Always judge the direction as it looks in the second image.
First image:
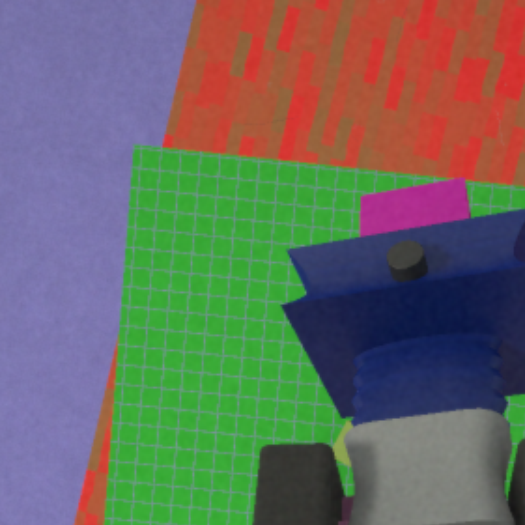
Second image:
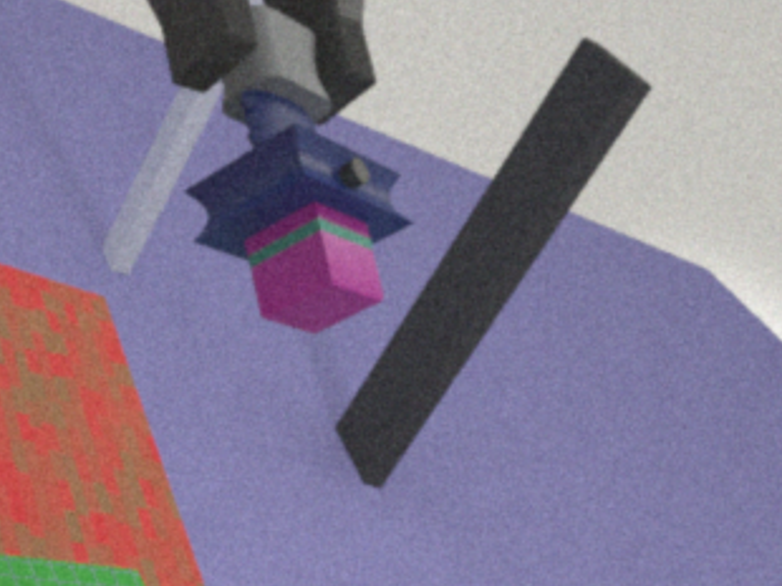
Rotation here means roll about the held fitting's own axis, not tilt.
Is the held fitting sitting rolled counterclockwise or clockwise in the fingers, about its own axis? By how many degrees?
clockwise, 10°
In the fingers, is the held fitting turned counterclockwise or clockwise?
clockwise
